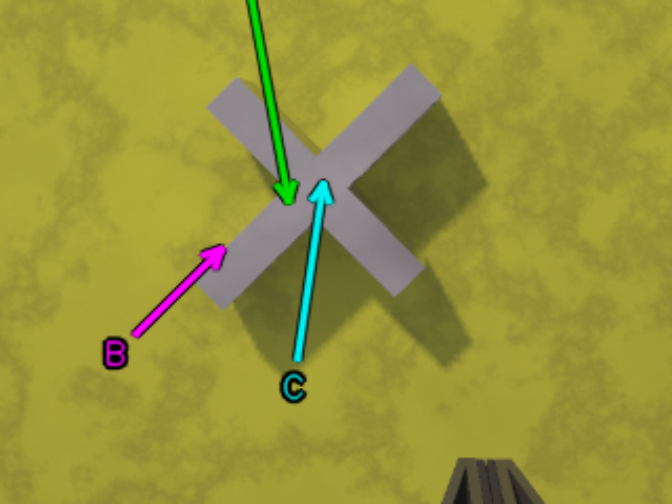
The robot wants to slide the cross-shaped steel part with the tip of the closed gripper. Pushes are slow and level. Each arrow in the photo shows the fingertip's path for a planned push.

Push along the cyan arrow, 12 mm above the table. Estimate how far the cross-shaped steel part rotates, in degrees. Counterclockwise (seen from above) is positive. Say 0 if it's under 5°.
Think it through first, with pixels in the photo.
The push goes from [297, 359] to [323, 183].
In the photo, it goes mostly up.
The center of mass is at [321, 185].
The push's line passes through the center of mass.
Pushing up, through the center of mass, slides it with almost no turn.
Answer: 0
